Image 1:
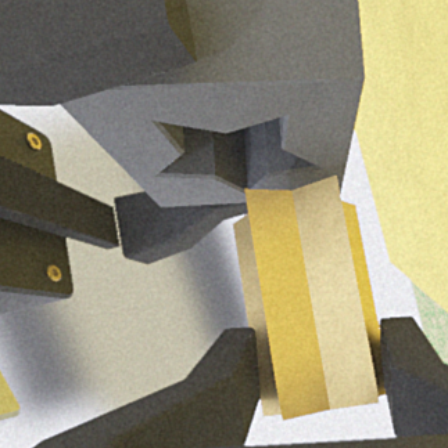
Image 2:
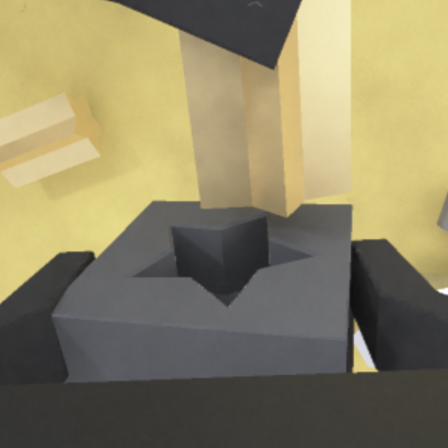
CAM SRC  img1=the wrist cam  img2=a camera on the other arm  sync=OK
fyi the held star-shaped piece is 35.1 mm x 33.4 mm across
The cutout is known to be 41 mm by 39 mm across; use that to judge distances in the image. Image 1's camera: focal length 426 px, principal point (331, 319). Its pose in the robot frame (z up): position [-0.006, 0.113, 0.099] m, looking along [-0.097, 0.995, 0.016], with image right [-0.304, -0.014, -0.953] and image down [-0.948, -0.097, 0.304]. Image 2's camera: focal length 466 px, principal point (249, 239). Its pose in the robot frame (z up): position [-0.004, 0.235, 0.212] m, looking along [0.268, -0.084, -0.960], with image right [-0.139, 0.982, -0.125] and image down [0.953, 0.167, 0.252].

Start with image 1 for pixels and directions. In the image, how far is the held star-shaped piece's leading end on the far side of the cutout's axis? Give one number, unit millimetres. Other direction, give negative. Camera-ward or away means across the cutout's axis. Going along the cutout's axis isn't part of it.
9
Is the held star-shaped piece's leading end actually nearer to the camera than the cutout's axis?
No
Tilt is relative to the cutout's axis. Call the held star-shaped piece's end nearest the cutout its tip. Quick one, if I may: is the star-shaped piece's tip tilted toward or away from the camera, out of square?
Away
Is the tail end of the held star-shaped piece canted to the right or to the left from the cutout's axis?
Right
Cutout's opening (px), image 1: (235, 160)
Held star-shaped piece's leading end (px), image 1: (293, 206)
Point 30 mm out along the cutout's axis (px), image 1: (243, 281)
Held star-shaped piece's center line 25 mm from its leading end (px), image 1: (309, 296)
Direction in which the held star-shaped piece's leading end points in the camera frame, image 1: [-0.18, -0.98, 0.11]
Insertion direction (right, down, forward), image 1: [-0.08, -0.99, 0.08]
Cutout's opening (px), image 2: (222, 249)
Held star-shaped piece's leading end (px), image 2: (273, 193)
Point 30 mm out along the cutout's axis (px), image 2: (207, 119)
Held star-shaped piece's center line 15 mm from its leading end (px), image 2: (268, 130)
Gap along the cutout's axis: 9 mm
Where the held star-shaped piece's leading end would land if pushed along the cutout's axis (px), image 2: (274, 225)
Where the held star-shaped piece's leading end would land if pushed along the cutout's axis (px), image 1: (291, 175)
